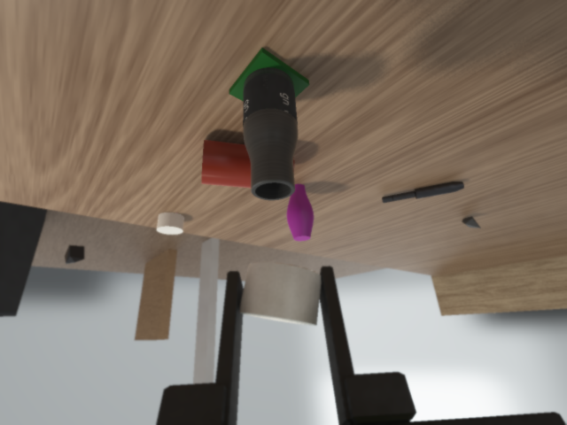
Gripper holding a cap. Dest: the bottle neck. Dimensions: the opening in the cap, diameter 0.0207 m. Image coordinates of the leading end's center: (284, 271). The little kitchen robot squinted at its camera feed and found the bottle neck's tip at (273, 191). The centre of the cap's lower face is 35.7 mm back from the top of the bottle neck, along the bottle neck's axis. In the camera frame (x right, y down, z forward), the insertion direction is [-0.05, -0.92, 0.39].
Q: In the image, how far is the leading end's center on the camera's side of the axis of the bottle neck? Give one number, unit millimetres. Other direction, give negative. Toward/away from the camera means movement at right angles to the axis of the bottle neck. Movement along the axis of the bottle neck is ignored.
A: 8
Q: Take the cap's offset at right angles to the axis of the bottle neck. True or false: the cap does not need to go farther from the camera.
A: False
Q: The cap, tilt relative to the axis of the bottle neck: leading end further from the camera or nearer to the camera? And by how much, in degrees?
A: 1° further
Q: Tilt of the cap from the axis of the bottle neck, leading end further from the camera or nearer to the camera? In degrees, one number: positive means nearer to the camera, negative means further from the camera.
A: -1
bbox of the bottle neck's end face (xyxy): [251, 180, 295, 200]
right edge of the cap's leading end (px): (321, 277)
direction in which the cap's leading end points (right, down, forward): [0.15, -0.91, 0.40]
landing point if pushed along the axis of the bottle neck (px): (279, 181)
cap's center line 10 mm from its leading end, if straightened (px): (286, 302)
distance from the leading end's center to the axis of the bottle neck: 9 mm
